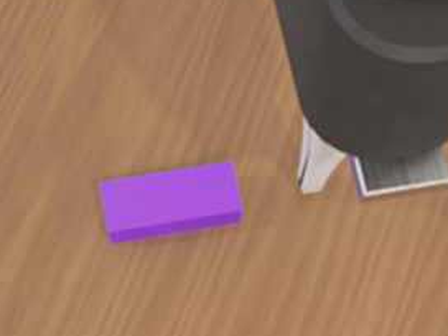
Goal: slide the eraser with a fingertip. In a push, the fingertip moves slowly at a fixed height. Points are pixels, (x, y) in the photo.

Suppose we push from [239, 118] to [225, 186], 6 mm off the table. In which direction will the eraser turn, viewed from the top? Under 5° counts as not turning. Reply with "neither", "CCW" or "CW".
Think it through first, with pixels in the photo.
In the photo, it goes mostly down.
The center of mass is at [171, 203].
The push's line passes right of the center of mass.
Pushing down, right of the center of mass, turns it clockwise.
Answer: CW
